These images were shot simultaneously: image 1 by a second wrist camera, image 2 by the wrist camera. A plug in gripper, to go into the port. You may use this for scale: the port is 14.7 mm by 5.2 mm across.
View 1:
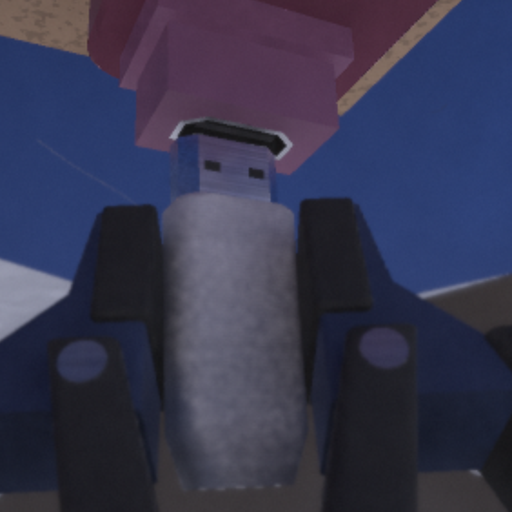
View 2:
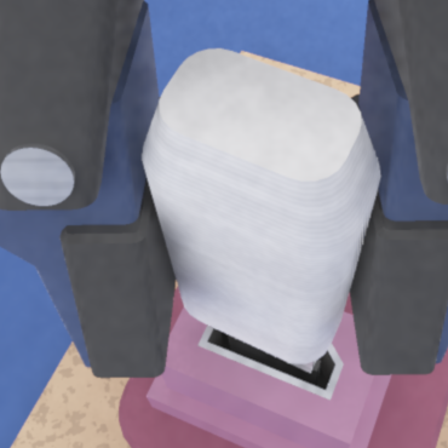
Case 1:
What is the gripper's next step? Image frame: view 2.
Tilt the plug's rear end 3 degrees further from the camera, pivoting on its leading end. Twist it 2 degrees anticlockwise, as seen from its rear end. Shift the plug 1 mm to the right and 1 mm nearer to the camera. Then slide it straight in.
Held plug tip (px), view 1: (226, 146)
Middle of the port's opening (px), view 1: (235, 137)
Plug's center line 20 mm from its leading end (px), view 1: (231, 294)
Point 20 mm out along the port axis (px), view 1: (239, 279)
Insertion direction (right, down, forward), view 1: [-0.03, -0.94, 0.34]
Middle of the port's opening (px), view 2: (273, 345)
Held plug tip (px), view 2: (262, 329)
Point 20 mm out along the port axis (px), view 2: (272, 270)
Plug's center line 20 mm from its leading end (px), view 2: (261, 258)
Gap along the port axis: 2 mm
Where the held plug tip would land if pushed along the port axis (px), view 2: (262, 336)
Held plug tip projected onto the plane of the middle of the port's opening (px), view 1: (225, 132)

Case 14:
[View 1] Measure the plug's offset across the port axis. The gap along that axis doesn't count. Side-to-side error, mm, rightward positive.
-1 mm
